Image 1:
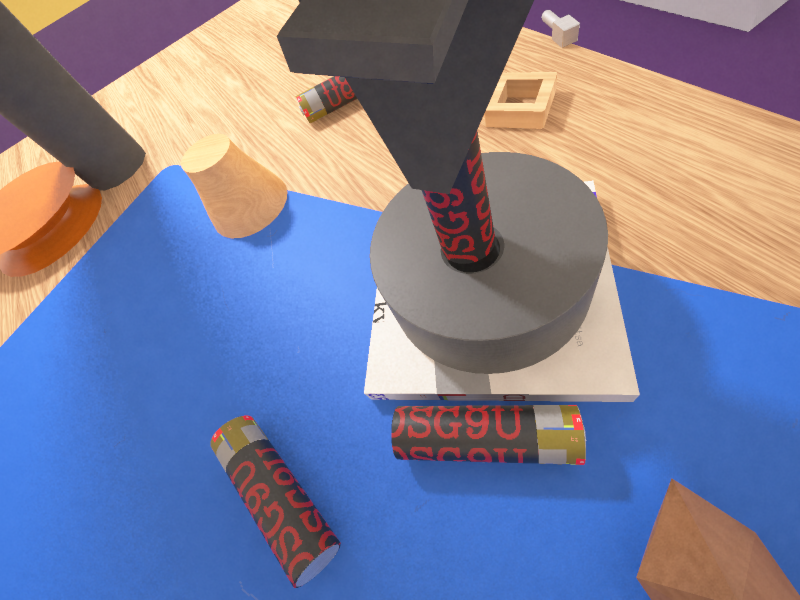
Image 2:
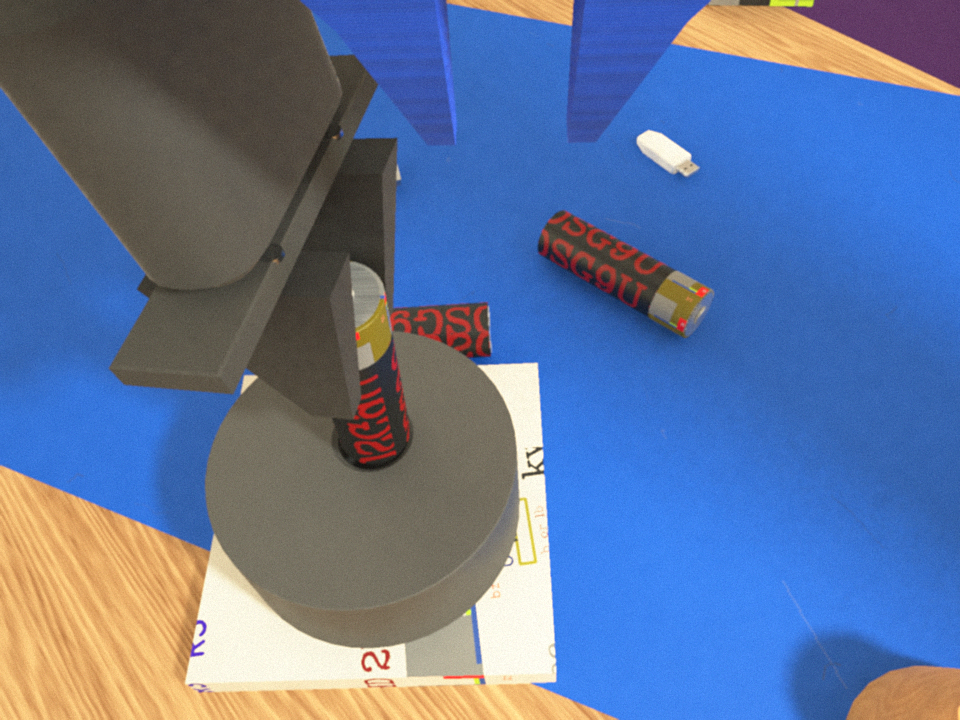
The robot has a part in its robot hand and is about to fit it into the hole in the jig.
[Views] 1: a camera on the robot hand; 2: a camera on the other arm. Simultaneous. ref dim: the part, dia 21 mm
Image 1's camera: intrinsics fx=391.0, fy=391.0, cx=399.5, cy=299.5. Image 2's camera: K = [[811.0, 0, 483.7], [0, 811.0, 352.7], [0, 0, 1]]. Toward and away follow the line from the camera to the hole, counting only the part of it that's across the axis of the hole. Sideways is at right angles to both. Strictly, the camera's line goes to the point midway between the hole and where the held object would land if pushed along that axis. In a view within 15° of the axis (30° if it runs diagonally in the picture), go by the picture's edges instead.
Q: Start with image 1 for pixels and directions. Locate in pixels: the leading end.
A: x=468, y=243
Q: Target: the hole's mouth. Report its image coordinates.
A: x=471, y=247
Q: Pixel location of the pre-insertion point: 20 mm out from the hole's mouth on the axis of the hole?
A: x=465, y=213
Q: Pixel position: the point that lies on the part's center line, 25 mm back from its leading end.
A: x=455, y=194
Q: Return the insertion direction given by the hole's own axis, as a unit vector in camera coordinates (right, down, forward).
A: [0.26, 0.48, 0.84]
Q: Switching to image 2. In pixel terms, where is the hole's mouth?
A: x=372, y=435
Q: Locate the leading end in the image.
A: x=374, y=431
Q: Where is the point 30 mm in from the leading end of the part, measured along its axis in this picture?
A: x=361, y=383
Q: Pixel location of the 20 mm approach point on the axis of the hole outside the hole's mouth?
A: x=360, y=399
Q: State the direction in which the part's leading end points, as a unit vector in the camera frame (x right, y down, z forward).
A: [0.00, 0.52, 0.86]
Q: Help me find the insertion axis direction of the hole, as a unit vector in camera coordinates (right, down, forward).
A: [0.06, 0.58, 0.81]
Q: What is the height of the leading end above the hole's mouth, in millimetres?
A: 2.5 mm
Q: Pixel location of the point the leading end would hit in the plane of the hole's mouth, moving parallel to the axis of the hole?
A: x=376, y=435
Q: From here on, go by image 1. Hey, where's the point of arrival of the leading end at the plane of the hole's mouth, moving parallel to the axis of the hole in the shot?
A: x=468, y=246
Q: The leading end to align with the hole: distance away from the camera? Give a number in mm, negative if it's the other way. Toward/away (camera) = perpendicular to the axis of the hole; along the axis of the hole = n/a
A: -0.5
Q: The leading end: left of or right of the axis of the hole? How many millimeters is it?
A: left, 1.1 mm
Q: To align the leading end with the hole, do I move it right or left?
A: right
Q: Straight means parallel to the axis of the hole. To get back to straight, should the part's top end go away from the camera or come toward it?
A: Toward
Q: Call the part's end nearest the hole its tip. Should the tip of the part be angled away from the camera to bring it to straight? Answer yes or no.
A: yes
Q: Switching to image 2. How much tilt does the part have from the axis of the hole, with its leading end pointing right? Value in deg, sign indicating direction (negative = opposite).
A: -1
